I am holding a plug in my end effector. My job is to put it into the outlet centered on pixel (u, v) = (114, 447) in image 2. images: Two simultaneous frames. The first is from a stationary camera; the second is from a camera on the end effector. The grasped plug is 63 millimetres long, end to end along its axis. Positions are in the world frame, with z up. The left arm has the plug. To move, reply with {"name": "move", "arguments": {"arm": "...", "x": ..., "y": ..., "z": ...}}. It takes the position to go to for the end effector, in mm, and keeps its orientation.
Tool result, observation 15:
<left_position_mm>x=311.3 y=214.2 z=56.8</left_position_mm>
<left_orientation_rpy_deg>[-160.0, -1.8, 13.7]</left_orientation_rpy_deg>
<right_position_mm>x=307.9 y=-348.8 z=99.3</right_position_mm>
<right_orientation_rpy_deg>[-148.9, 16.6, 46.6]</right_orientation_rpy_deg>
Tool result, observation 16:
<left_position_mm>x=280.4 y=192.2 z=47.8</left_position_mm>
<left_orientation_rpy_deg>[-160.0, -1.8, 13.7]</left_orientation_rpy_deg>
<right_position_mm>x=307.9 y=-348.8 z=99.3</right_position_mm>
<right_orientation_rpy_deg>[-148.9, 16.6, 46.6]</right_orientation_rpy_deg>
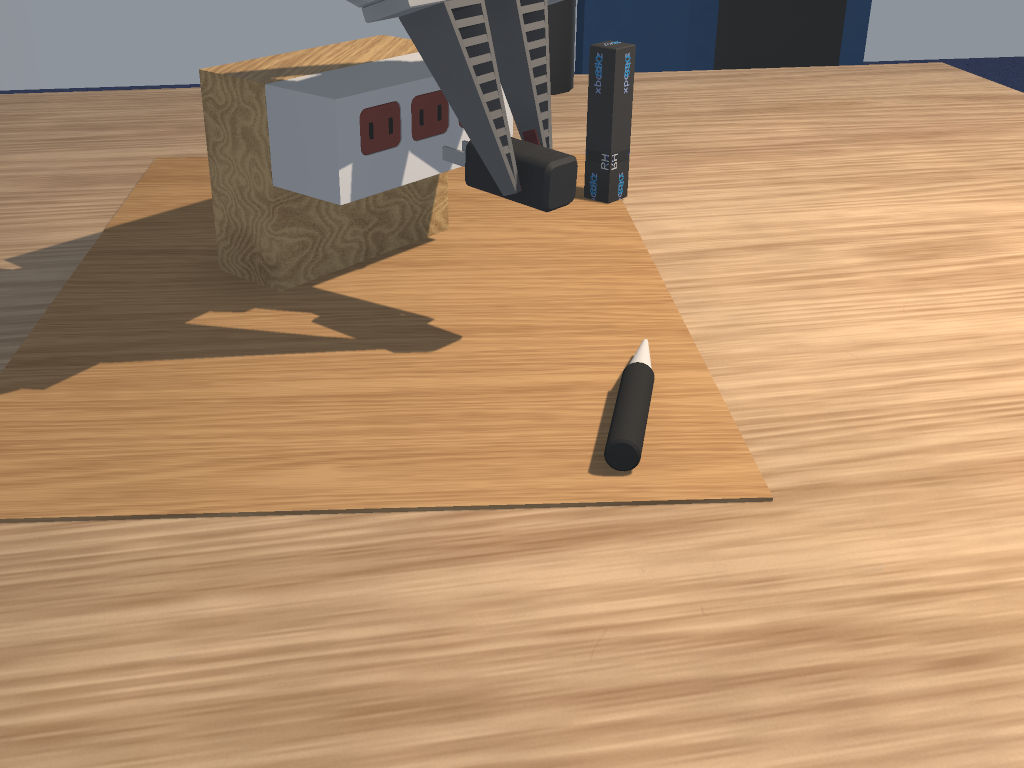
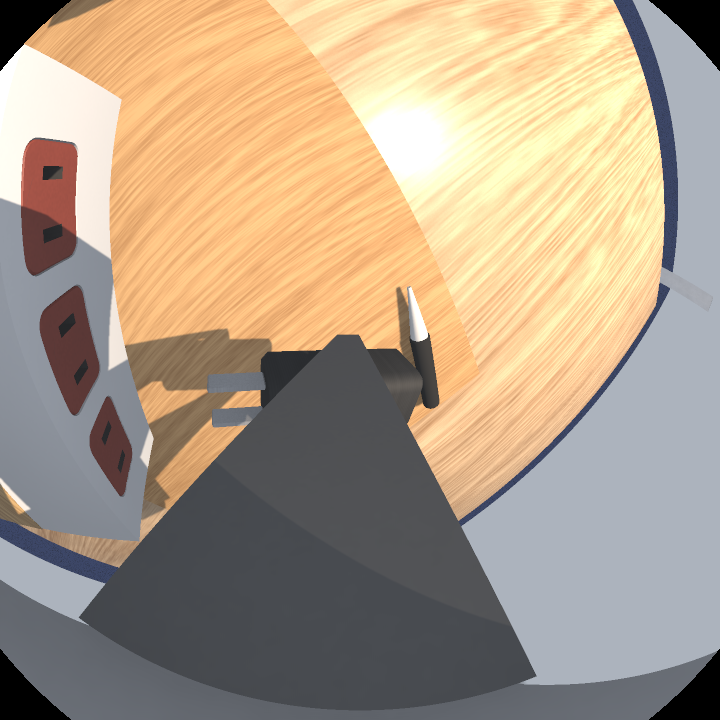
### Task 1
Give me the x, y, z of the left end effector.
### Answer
x=280.4 y=192.2 z=47.8

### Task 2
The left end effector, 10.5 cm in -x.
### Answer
{"name": "move", "arguments": {"arm": "left", "x": 175.4, "y": 192.2, "z": 47.8}}
